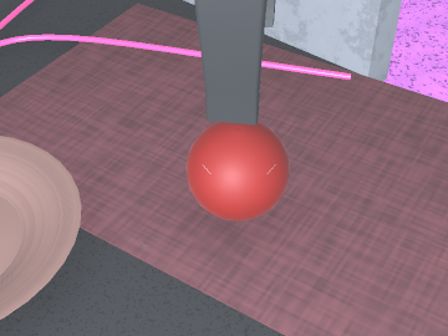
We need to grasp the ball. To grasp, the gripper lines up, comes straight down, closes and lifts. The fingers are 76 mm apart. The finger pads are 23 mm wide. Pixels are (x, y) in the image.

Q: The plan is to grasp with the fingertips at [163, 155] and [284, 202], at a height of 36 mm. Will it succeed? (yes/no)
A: yes
